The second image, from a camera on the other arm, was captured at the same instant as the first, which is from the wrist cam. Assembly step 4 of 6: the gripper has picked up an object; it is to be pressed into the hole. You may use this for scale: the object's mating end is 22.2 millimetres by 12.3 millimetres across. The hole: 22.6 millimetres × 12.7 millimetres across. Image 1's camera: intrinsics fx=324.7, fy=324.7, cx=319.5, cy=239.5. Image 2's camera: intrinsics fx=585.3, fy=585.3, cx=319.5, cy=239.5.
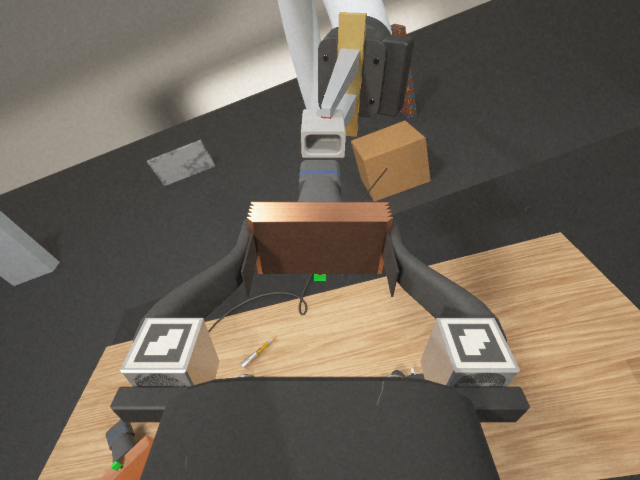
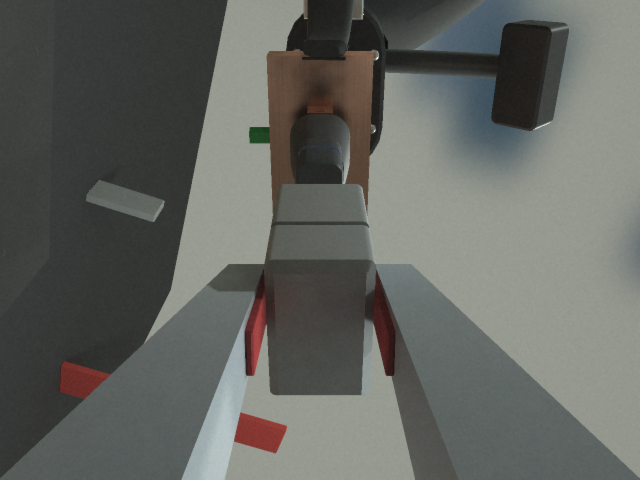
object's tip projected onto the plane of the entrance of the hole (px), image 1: (319,144)
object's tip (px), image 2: (319,201)
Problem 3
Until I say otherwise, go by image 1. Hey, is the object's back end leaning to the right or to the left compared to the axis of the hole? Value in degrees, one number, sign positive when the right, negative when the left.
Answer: 0
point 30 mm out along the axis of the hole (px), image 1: (323,170)
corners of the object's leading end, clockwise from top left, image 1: (301,160), (338,160), (337,177), (301,177)
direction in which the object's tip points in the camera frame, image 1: [0.00, -0.70, 0.72]
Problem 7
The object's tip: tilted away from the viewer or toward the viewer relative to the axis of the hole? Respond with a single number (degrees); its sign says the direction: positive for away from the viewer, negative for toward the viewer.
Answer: 0
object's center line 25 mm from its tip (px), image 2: (320,169)
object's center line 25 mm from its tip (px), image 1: (319,195)
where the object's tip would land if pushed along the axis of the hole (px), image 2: (319,251)
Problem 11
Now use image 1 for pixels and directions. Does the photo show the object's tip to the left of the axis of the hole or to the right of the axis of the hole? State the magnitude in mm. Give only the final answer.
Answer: 2 mm left
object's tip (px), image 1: (319,169)
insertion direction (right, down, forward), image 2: [0.00, 0.45, -0.89]
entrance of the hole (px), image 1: (323,144)
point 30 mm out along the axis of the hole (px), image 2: (320,192)
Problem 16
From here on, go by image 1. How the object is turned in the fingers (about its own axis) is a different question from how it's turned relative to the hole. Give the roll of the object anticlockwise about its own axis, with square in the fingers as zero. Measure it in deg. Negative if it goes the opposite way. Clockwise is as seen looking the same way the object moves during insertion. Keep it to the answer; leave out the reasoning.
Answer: 0
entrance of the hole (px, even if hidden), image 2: (320,243)
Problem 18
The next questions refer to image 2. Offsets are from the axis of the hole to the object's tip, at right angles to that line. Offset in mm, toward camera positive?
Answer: -2 mm
